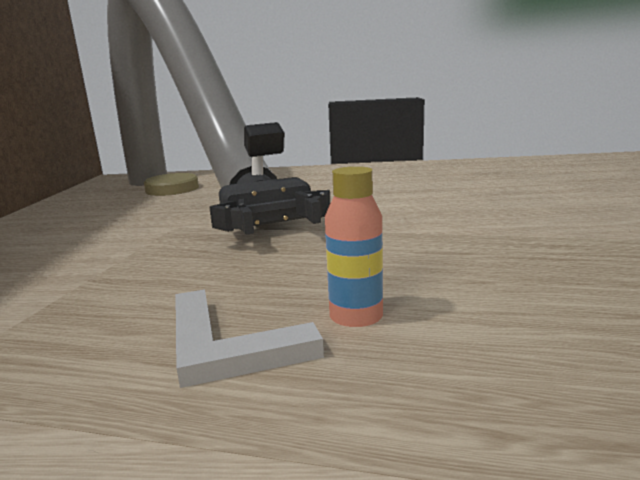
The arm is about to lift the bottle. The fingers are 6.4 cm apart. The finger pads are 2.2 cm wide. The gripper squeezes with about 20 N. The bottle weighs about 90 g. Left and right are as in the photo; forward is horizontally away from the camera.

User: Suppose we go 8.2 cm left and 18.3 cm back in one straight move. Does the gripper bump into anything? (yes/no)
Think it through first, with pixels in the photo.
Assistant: Path of the gripper's tip: (283, 217) to (142, 300)
Height above the table: 3.6 cm to 3.6 cm
Nothing is in the way.
Answer: no
